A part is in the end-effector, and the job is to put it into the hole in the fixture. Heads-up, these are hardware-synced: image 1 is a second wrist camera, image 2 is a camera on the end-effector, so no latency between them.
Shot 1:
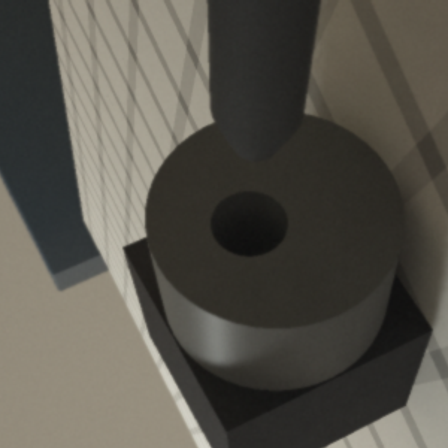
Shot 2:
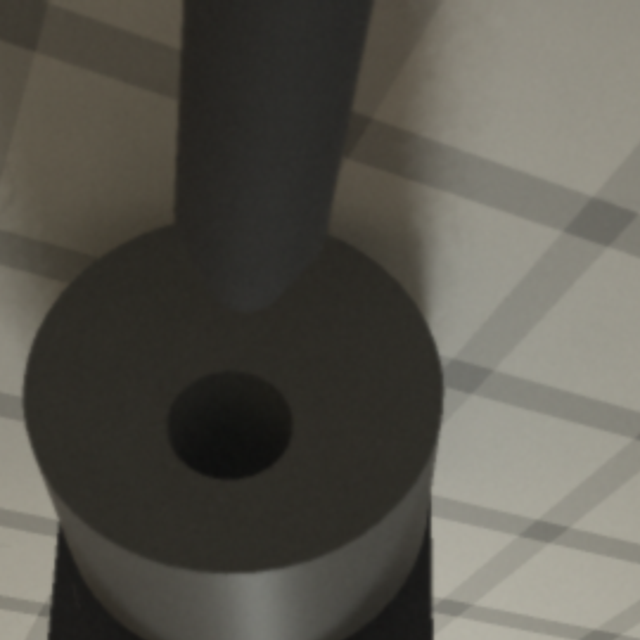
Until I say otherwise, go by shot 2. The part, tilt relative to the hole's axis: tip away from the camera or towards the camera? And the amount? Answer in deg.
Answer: 1° away
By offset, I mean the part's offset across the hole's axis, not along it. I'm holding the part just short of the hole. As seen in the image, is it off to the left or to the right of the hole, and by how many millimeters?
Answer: To the right, 3 mm
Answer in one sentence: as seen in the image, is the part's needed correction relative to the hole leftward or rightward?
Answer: Its needed correction is leftward.
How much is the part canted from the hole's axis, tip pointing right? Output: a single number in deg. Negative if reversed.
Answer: -8
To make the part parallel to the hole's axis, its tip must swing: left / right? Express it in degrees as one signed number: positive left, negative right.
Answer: -8
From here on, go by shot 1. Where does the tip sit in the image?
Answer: (255, 139)
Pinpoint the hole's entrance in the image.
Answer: (249, 223)
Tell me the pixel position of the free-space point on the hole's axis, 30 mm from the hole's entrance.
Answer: (243, 114)
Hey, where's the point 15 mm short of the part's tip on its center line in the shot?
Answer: (259, 80)
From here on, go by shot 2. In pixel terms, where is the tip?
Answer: (243, 277)
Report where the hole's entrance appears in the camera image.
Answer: (230, 424)
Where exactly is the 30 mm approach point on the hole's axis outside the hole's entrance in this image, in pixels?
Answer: (210, 262)
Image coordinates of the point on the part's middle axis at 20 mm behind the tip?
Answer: (261, 134)
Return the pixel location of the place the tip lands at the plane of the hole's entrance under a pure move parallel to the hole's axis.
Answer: (255, 422)
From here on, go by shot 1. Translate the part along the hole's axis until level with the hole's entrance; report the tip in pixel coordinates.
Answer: (258, 234)
